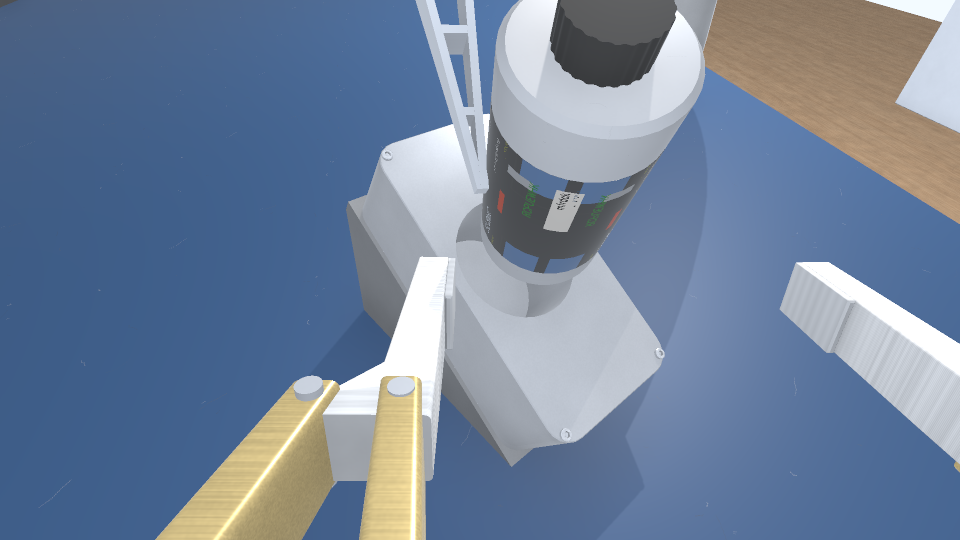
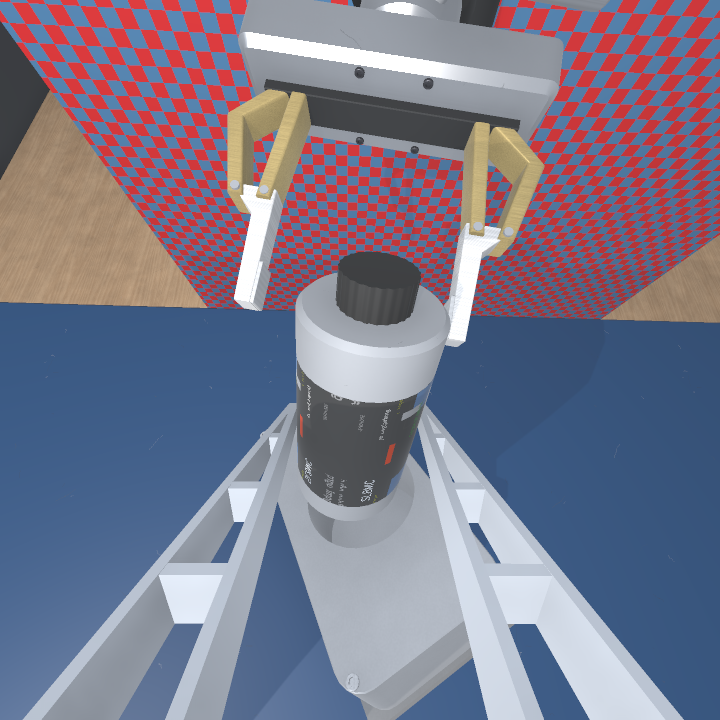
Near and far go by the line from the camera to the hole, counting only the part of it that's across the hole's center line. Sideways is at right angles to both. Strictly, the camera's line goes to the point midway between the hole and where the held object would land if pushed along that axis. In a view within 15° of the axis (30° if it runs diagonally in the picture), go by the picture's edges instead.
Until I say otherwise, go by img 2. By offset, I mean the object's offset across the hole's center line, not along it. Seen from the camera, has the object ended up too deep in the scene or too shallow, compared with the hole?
Too shallow
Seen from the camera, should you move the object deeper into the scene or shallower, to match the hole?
Deeper
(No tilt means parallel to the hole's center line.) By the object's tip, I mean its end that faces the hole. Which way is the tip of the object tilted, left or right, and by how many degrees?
Left, 18 degrees
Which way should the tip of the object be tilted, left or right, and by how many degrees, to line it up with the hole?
Right, 18 degrees
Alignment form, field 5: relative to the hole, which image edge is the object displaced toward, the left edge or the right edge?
Left edge
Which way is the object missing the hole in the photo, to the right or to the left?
It's missing it to the left.
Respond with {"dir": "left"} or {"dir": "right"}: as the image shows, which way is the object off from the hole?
{"dir": "left"}
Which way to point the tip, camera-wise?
Toward the camera.
